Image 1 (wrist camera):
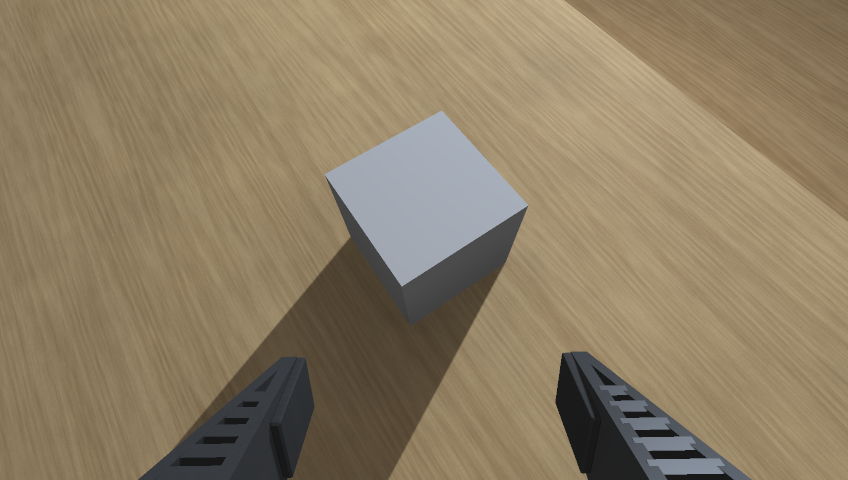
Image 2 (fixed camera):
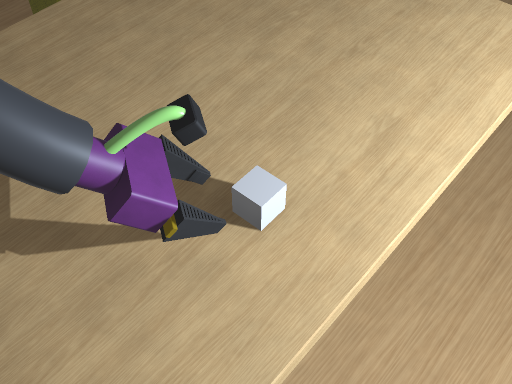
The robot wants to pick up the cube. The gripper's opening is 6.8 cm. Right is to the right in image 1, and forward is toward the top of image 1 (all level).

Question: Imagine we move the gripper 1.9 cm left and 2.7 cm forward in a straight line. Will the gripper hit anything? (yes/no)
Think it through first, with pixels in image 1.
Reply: Path of the gripper's tip: (433, 379) to (371, 287)
Height above the table: 3.7 cm to 3.7 cm
Nothing is in the way.
Answer: no
